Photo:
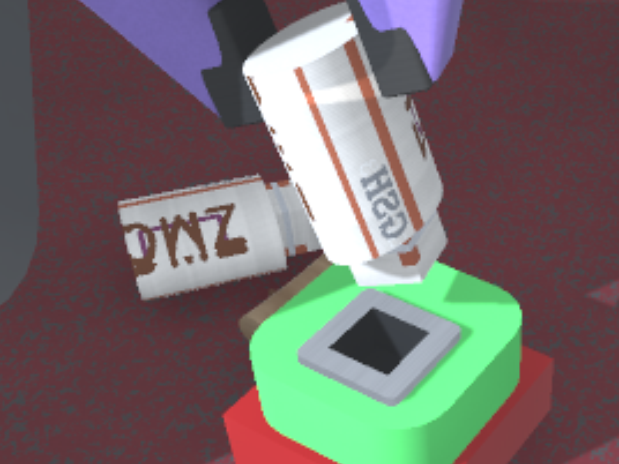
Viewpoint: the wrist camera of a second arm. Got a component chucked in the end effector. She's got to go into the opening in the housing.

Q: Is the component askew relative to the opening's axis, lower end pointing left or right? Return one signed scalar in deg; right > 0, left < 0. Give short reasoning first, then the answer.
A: Lower end at x=404, y=265
30 mm back along its center line: x=345, y=119
If it were straight, that would be at x=394, y=124
The difference has a component of 48.1 px left
At about 6.01 px/mm, that's 48.1 / 6.01 = 8.0 mm
Its top leans asin(8.0 / 30) = 15° that way, so its lower end points right
So: 15
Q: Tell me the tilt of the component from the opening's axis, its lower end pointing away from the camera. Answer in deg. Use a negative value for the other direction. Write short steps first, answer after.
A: If it were straight, the component would be seen about 51° from end-on
It's seen about 62° from end-on
Its top leans 62 - 51 = 11° away from the camera, so its lower end points toward the camera
So: -11
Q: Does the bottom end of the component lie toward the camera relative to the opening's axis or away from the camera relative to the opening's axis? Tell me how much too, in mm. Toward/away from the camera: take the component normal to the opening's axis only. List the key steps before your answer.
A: Lower end at x=404, y=265, opening at x=379, y=340
Gap along the axis ≈ 11.5 mm
Pushed straight in, it lands at x=407, y=311
Its miss has a component of 26.6 px away from the camera
Scale that way ≈ 3.5 px/mm
Offset = 26.6 / 3.5 = 7.6 mm
So: Away, 7.6 mm
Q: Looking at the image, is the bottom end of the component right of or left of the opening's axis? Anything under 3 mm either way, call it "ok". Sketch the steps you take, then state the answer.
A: Lower end at x=404, y=265, opening at x=379, y=340
Gap along the axis ≈ 11.5 mm
Pushed straight in, it lands at x=407, y=311
Its miss has a component of 30.2 px right
Scale that way ≈ 5.27 px/mm
Offset = 30.2 / 5.27 = 5.7 mm
So: Right
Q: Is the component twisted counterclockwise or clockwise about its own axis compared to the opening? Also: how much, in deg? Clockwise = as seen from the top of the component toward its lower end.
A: Counterclockwise, 14 deg
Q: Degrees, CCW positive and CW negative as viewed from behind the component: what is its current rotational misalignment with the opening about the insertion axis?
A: 14°
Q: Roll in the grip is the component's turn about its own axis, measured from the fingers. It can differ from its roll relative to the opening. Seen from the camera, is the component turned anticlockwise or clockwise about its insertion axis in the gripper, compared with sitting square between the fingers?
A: Clockwise
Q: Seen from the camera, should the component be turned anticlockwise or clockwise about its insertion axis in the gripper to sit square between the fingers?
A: Anticlockwise
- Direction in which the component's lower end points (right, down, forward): [0.26, 0.78, 0.57]
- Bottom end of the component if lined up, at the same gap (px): x=375, y=293
